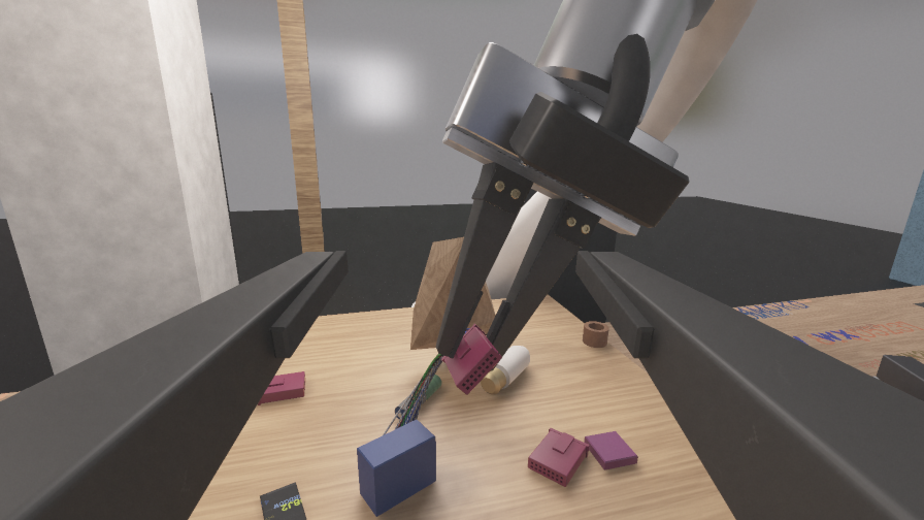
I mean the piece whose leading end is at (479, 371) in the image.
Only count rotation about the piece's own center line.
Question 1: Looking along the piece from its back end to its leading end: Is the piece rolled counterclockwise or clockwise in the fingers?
counterclockwise

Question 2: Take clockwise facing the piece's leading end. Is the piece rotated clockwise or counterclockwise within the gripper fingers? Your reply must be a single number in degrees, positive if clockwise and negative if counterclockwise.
+19.5

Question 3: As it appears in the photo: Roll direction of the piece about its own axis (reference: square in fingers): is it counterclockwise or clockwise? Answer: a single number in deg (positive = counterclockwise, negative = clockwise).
-19.5
